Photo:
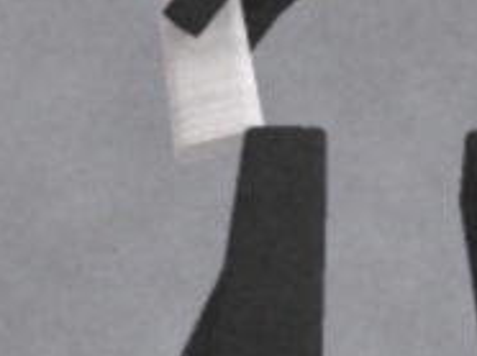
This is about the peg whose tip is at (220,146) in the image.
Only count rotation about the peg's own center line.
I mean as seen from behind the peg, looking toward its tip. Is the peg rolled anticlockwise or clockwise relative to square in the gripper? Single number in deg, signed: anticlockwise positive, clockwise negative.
18

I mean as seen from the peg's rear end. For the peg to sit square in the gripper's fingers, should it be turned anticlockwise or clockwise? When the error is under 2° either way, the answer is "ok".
clockwise

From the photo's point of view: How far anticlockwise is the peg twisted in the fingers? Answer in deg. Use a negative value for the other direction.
-18

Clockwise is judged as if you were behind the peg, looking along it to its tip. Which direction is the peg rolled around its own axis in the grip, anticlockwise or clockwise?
anticlockwise
